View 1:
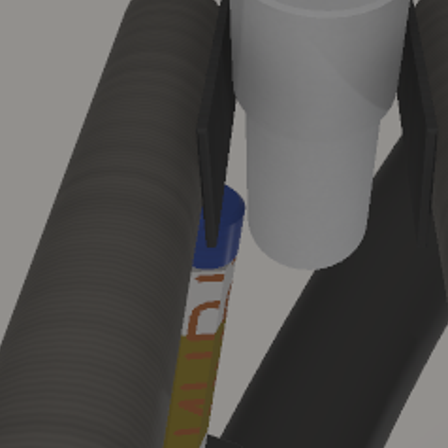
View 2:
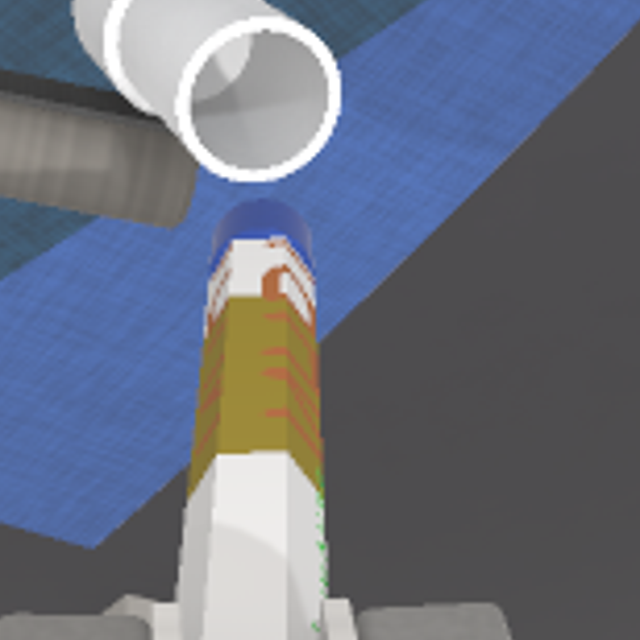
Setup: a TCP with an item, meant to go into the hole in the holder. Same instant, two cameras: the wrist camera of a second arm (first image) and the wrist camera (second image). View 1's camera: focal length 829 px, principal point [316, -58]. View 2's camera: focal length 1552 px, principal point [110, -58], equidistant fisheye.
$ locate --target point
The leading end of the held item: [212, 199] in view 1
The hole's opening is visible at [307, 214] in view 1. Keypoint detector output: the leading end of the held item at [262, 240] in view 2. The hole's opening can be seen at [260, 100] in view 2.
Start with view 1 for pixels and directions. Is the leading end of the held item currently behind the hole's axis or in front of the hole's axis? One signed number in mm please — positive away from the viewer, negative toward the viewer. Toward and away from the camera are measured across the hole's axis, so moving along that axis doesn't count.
4.0
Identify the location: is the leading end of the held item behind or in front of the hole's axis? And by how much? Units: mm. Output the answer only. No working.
Behind, 4.0 mm
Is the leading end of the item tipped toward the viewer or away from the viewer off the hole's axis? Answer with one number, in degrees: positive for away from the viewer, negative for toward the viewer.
16.0
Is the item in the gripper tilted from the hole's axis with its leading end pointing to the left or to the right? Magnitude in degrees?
Right, 8.2 degrees
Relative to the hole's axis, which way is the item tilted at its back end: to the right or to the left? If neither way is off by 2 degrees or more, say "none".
Left
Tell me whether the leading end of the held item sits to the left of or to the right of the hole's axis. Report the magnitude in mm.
Left, 13.5 mm
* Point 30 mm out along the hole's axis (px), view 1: [301, 323]
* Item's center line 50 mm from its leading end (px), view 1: [176, 443]
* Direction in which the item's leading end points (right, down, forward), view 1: [0.16, -0.92, -0.36]
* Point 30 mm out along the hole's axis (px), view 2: [370, 195]
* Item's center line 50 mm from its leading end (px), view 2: [254, 521]
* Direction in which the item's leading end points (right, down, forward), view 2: [0.10, -0.22, 0.97]
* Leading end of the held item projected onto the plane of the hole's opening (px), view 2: [257, 235]
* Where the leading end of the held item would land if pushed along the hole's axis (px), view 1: [212, 192]
